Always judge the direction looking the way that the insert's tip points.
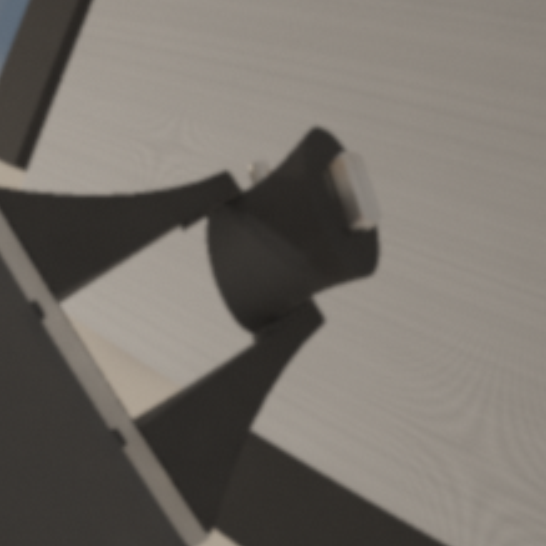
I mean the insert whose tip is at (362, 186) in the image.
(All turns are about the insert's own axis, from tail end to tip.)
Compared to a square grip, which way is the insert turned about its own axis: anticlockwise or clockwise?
Anticlockwise
